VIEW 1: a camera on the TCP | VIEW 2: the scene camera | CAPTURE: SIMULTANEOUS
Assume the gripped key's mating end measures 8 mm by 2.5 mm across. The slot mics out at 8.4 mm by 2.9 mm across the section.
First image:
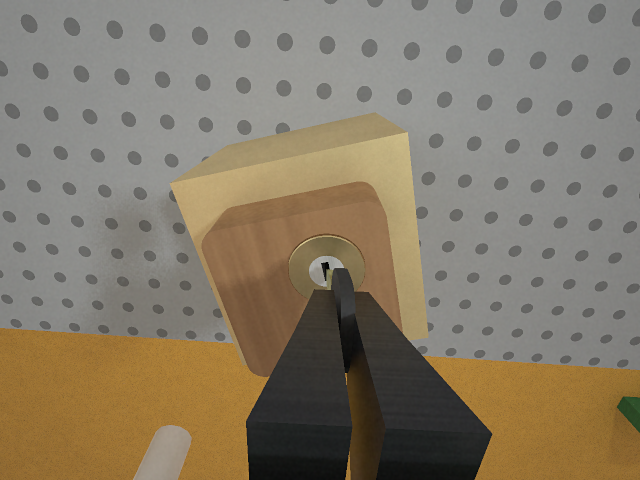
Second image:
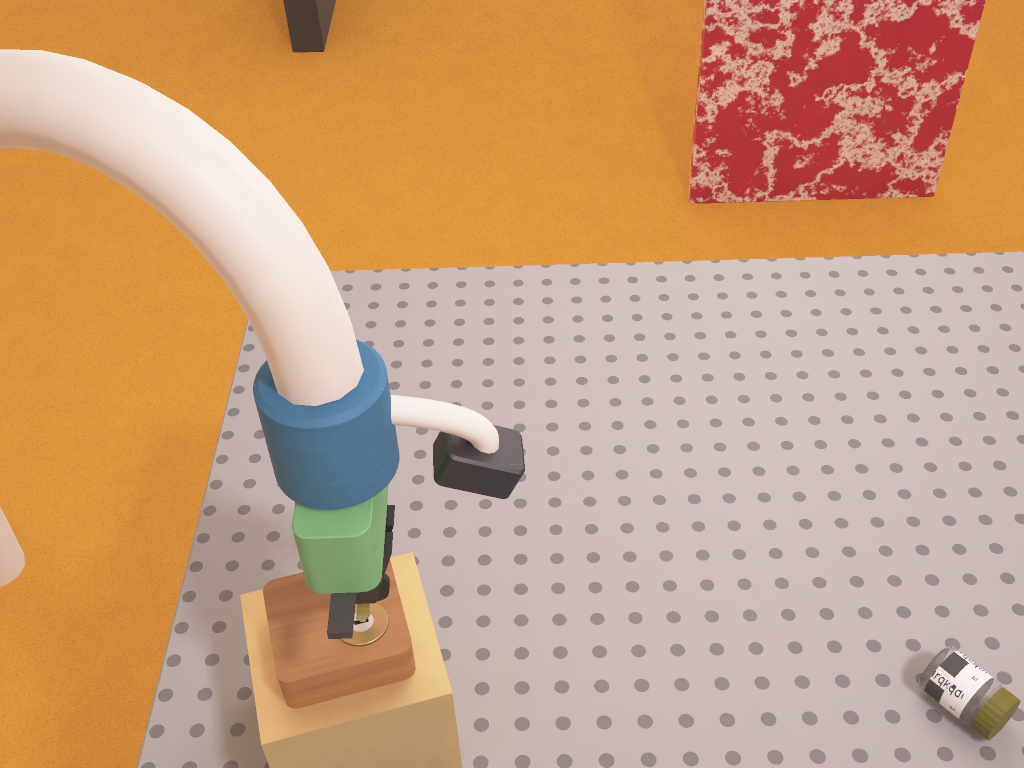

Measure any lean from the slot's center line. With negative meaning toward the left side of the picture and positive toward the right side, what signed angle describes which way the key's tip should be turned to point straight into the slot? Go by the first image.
+4°
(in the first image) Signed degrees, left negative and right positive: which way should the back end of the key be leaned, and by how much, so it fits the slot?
-4°
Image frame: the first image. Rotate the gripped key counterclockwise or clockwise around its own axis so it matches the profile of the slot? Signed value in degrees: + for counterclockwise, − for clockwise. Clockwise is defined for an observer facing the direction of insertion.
15
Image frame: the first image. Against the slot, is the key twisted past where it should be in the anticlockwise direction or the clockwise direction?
clockwise
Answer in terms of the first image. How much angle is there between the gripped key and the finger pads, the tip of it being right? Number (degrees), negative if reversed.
-3
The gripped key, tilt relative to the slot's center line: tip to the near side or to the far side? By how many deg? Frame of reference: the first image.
far side, 9°
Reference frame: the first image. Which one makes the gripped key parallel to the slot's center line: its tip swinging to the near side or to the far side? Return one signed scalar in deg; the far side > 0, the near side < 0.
-9
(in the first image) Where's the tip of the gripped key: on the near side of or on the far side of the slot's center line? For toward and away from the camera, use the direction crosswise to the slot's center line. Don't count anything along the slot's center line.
near side
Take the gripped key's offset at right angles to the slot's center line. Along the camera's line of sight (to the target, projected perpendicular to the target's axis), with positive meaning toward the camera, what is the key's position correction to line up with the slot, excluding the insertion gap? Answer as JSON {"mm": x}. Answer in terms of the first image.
{"mm": -1}
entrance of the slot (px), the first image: (326, 271)
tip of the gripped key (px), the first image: (329, 272)
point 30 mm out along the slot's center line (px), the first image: (327, 319)
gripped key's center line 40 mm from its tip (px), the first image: (342, 324)
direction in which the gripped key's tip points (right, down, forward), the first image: [-0.05, -0.26, 0.96]
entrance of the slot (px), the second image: (361, 621)
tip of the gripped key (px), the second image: (363, 620)
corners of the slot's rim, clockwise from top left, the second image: (353, 621), (368, 617), (369, 621), (354, 625)
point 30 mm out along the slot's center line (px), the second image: (354, 590)
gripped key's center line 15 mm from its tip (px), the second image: (364, 606)
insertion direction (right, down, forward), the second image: [0.03, 0.72, 0.70]
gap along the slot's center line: 3 mm
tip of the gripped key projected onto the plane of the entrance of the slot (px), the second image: (363, 622)
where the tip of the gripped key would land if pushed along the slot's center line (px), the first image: (329, 268)
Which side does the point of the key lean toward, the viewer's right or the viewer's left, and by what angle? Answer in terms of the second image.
The viewer's left, 9°
